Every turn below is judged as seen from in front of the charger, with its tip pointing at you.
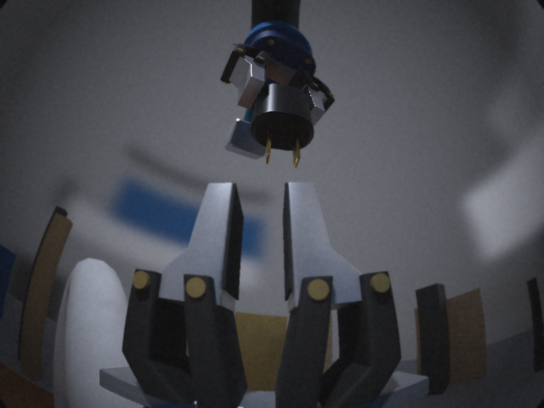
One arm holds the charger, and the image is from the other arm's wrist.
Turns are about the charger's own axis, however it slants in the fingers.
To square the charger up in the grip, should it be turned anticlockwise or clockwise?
Clockwise
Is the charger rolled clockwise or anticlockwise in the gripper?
Anticlockwise
